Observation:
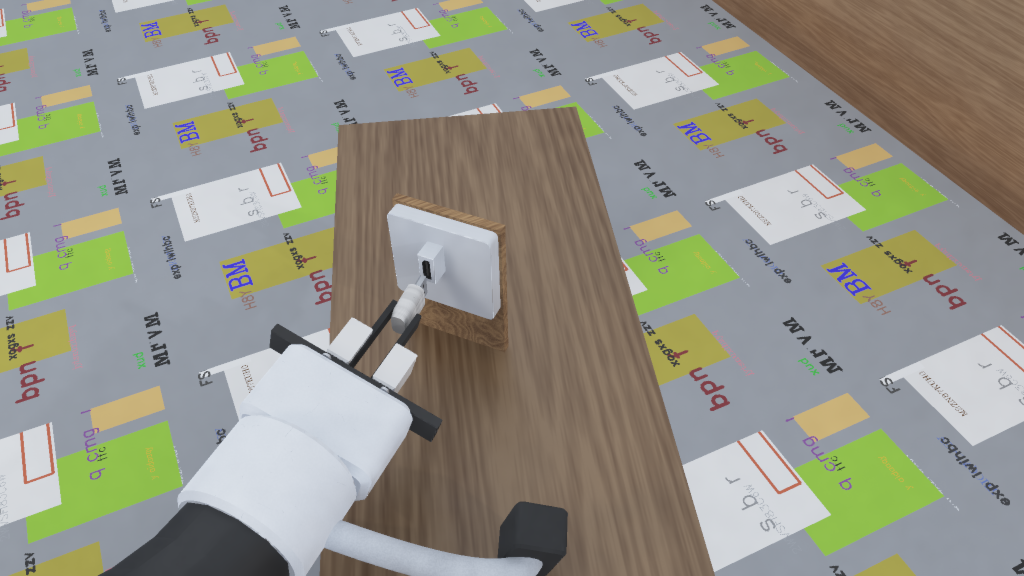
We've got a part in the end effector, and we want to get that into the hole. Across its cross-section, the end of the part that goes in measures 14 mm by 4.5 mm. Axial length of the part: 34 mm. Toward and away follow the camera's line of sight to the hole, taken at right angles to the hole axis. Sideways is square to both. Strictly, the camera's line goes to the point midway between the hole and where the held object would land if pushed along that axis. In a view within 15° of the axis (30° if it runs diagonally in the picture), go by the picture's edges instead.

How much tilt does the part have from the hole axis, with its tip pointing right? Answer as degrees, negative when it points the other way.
-5
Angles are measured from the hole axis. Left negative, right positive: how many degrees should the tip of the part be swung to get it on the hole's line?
5°
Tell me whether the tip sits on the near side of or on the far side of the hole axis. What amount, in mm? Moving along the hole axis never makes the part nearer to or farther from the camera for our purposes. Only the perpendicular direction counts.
Far side, 7 mm
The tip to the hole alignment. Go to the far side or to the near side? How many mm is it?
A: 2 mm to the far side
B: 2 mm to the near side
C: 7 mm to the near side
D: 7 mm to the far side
C
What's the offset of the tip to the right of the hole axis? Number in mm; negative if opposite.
3
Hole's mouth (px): (426, 269)
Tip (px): (423, 283)
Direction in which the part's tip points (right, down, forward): [0.35, -0.70, 0.63]
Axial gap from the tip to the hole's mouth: 4 mm
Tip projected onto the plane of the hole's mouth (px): (426, 278)
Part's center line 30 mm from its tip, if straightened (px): (397, 318)
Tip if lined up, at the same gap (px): (422, 274)
